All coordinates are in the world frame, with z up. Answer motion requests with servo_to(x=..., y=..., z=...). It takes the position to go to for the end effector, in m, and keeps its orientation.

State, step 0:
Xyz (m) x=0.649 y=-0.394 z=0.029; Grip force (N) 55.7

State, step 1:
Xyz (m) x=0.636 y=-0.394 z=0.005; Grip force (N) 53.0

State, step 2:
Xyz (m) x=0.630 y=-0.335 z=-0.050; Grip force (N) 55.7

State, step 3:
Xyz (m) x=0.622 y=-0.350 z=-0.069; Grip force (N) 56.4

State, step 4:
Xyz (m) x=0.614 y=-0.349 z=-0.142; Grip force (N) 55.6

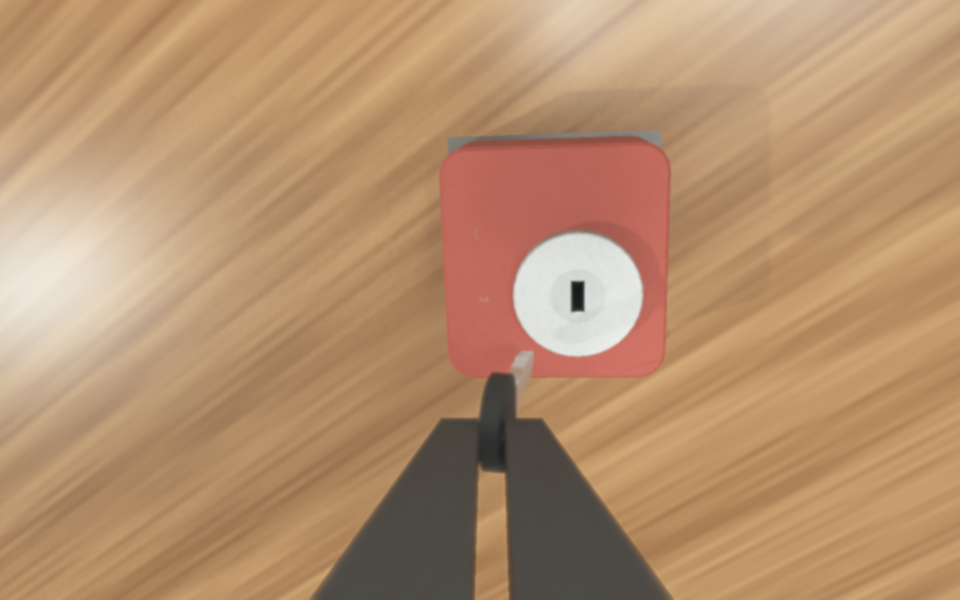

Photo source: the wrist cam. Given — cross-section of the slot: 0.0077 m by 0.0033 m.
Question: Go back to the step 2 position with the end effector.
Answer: servo_to(x=0.630, y=-0.335, z=-0.050)
